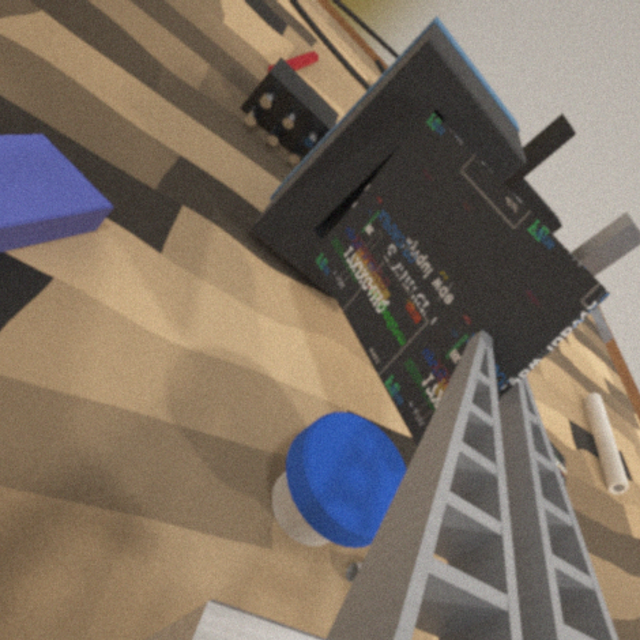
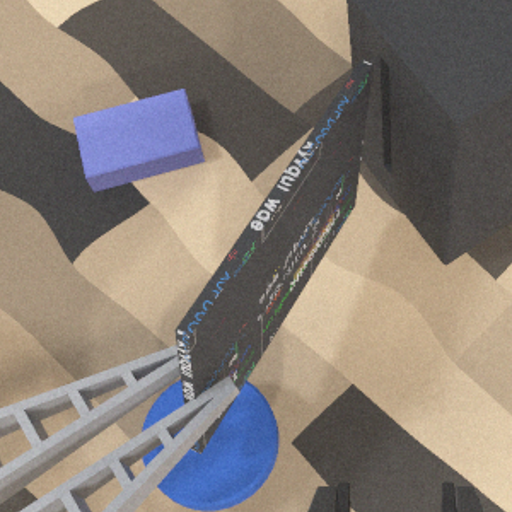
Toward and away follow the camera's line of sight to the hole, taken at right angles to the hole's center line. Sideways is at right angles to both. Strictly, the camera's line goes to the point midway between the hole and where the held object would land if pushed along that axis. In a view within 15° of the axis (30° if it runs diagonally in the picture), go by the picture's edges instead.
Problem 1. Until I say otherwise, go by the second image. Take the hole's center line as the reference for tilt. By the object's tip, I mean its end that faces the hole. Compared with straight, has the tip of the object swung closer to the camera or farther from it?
farther
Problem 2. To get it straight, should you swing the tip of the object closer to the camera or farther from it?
closer
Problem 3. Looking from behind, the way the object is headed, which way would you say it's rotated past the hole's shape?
Counterclockwise.
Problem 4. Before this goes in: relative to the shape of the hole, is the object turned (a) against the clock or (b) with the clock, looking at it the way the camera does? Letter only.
a
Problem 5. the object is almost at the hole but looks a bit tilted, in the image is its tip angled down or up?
its tip is angled up.
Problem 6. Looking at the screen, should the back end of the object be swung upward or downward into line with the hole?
upward
